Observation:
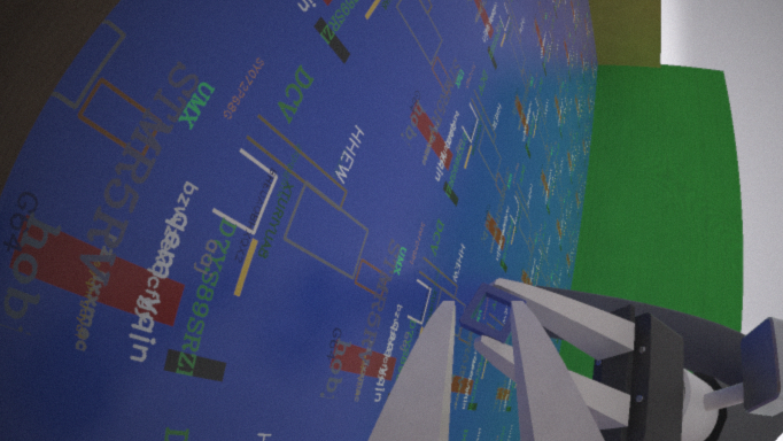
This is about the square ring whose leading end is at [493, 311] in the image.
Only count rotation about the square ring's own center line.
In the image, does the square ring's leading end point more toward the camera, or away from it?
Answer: Toward
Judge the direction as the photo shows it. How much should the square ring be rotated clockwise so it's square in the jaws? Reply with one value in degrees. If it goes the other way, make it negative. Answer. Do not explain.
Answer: -15.3
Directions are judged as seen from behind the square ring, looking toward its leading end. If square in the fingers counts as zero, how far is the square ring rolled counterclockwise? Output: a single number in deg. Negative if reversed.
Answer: 15.3
